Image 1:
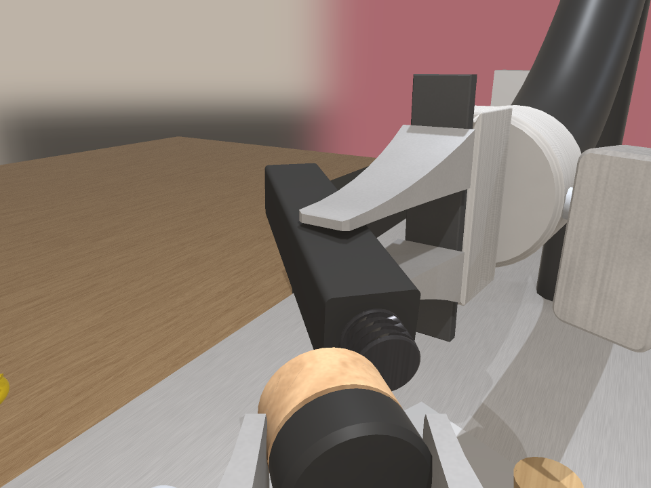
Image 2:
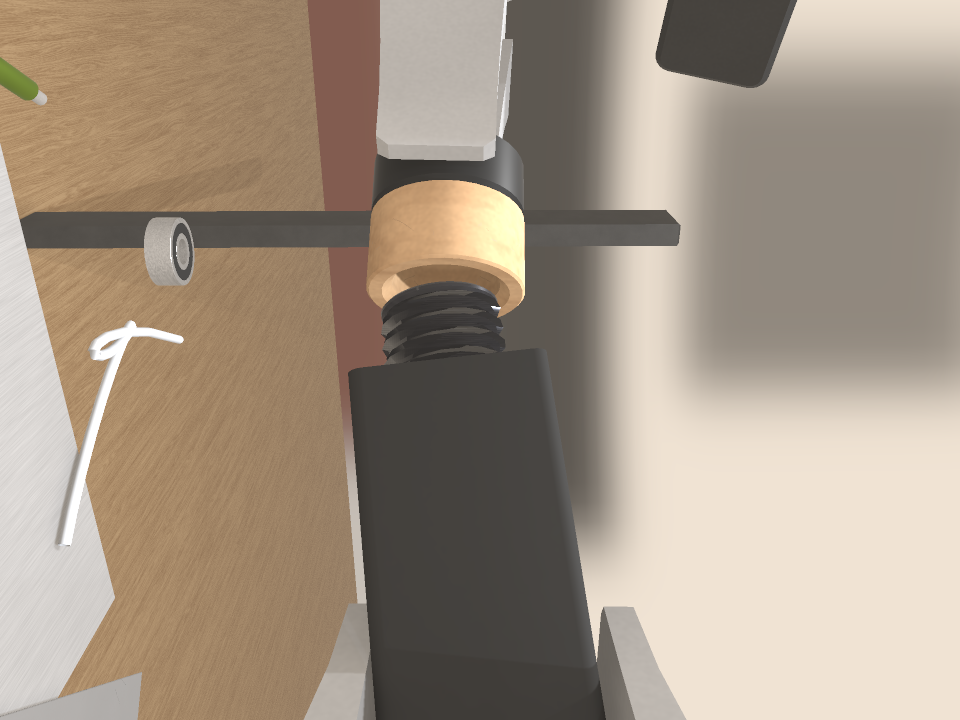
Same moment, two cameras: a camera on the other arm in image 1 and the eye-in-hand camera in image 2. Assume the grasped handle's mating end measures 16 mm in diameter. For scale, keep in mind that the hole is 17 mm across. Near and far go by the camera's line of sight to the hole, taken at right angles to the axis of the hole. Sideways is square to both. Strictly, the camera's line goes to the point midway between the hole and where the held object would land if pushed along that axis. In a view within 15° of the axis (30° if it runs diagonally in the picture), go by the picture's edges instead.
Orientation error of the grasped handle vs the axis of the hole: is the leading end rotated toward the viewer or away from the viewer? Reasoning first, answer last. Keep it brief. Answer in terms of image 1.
Leading end at (388,366)
50 mm back along its center line: (330,261)
If it were straight, that would be at (329,281)
The difference has a component of 18.0 px toward the viewer
At about 3.0 px/mm, that's 18.0 / 3.0 = 6.0 mm
Its back end leans asin(6.0 / 50) = 7° that way, so its leading end points away from the viewer
So: away
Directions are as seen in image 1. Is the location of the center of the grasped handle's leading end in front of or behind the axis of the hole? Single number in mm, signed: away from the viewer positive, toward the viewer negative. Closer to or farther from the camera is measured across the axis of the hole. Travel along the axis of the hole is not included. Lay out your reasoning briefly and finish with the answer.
Image 1: leading end at (388,366), hole at (322,404)
Image 2: leading end at (439,306), hole at (445,294)
Let g be the gap along the axis, d the offset away from image 1's camera, and s the offset to the right in image 1
s ≈ 15.4 mm
In image 1 it looks 1.5 mm out along the axis: 0.61 g - 0.79 d + 0.09 s = 1.5
In image 2 it looks 1.6 mm out along the axis: 0.9 g - 0.18 d - 0.4 s = 1.6
Solving: g = 10.2 mm, d = 7.7 mm
So: 7.7
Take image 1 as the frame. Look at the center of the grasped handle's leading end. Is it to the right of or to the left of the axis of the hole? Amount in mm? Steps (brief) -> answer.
Leading end at (388,366), hole at (322,404)
Gap along the axis ≈ 10.1 mm
Pushed straight in, it lands at (406,393)
Its miss has a component of 79.2 px to the right
Scale that way ≈ 5.15 px/mm
Offset = 79.2 / 5.15 = 15.4 mm
So: right, 15.4 mm
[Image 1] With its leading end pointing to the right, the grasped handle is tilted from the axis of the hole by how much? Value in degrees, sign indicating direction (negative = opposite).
-4
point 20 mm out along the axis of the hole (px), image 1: (300,353)
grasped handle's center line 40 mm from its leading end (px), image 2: (477,625)
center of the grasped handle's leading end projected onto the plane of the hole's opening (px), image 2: (441,239)
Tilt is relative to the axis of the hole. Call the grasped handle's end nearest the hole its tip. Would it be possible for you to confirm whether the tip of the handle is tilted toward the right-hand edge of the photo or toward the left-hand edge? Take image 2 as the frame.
It is tilted toward the left-hand edge.
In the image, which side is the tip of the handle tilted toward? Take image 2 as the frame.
Left
